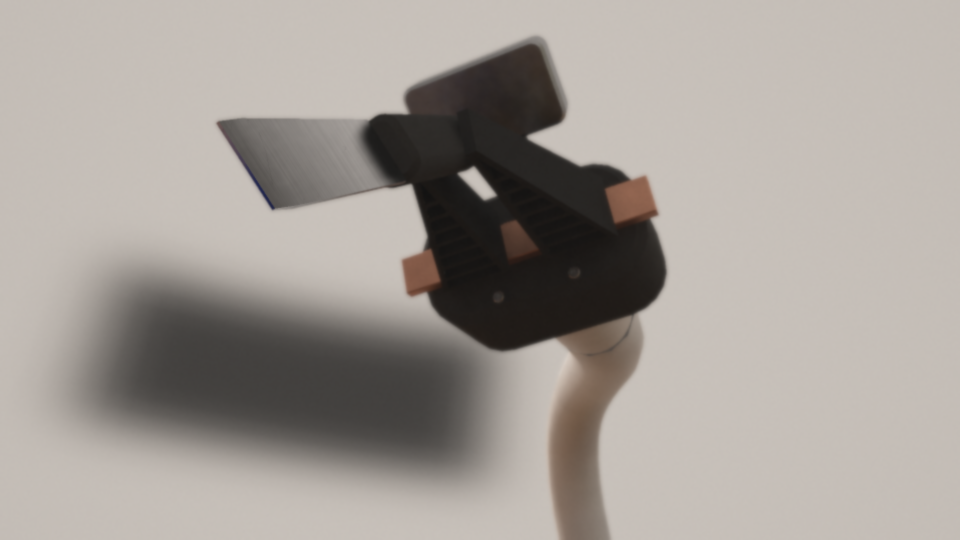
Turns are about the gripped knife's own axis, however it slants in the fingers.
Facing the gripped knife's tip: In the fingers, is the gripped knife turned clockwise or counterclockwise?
counterclockwise

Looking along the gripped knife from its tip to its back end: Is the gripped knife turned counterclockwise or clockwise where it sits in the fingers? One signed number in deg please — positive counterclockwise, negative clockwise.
13

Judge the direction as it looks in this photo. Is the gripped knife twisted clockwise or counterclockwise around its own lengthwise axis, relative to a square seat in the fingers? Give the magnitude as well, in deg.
counterclockwise, 13°

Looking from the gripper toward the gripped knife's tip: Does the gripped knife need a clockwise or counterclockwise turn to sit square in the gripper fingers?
counterclockwise
